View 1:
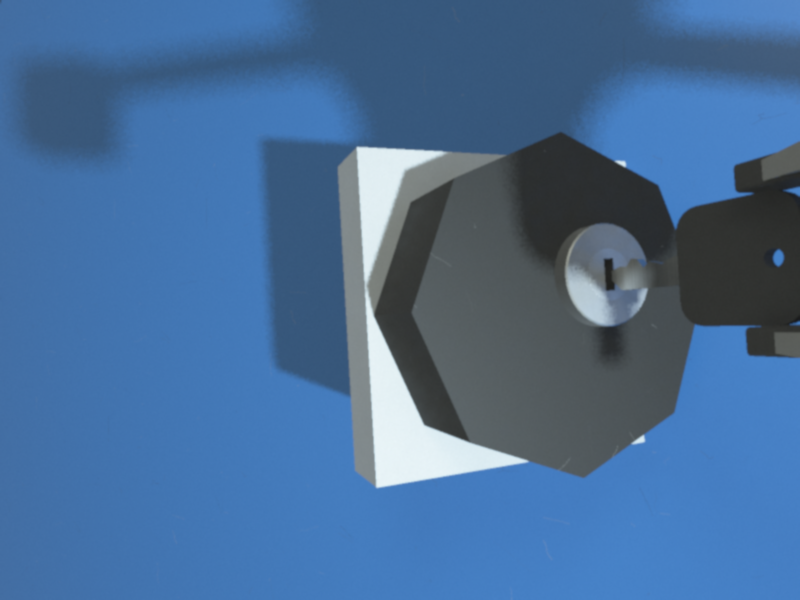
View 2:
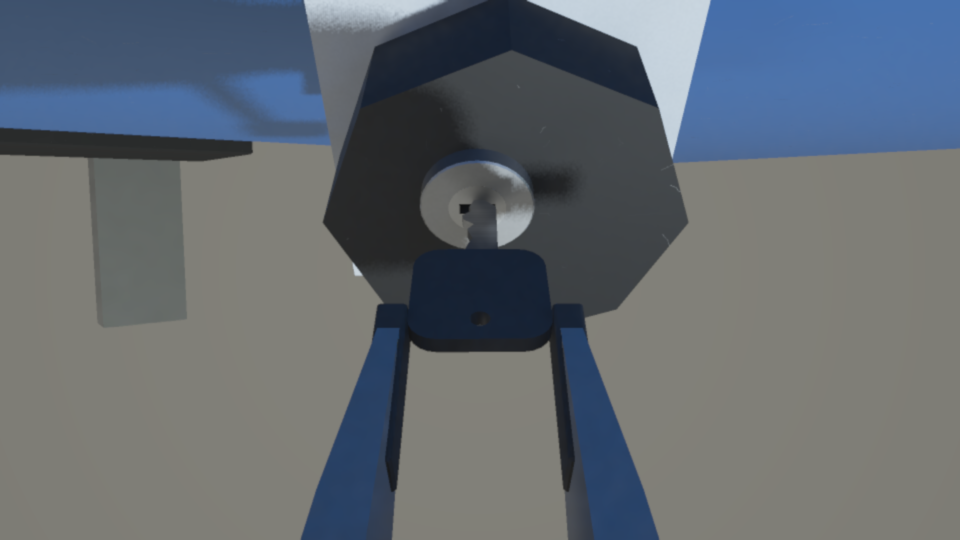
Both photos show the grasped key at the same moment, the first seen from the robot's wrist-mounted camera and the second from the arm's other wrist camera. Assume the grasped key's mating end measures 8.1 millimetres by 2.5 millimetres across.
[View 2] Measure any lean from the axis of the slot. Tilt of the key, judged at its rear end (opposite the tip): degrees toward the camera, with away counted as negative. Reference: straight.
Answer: 6°

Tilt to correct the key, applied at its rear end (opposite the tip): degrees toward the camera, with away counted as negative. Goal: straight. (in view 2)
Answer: -6°

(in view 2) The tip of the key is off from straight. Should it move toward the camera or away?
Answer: toward

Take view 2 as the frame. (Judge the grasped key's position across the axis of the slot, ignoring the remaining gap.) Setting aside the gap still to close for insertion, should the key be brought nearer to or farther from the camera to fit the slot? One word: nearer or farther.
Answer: farther

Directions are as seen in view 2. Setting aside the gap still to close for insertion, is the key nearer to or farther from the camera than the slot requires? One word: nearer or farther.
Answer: nearer

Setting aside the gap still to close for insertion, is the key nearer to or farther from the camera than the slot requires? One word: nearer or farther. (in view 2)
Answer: nearer
